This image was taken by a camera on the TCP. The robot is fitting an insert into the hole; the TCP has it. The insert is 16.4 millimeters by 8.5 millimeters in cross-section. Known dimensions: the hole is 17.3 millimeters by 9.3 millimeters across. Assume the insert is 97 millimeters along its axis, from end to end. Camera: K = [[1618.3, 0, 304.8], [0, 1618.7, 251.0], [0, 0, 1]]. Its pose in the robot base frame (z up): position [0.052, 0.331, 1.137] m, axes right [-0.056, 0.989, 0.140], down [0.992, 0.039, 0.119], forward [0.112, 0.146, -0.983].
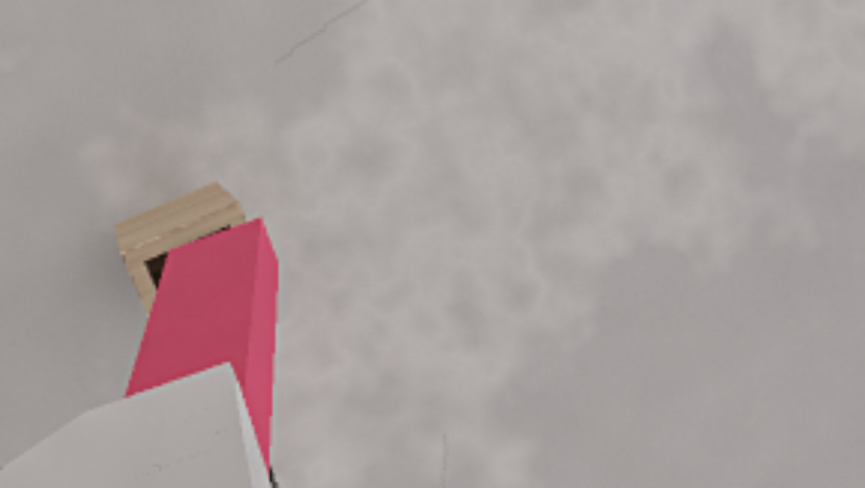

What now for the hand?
Tilt the insert's rear end 8° right and 8° toward the top of the picture, pivoting on its tip. Shift the insert 2.6 mm left and 5.3 mm toward the bottom of the picture. Then guide it straight in.
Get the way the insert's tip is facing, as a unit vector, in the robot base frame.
[-0.15, 0.13, -0.98]
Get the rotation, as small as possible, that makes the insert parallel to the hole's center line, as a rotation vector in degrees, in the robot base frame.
[-7, -8, 0]
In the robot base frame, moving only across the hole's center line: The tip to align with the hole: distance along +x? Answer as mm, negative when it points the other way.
5.4
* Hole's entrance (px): [196, 266]
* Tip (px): [224, 256]
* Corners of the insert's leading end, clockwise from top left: [169, 249], [261, 217], [279, 263], [187, 295]
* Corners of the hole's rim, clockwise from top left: [143, 261], [229, 224], [249, 270], [163, 307]
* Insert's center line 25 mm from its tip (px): [216, 299]
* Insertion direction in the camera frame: [-0.14, -0.12, 0.98]
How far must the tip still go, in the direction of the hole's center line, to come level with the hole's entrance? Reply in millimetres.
Hard to tell from nearly end-on: roughly 16 to 47 mm. A look from the side would help.
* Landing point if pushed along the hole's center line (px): [210, 237]
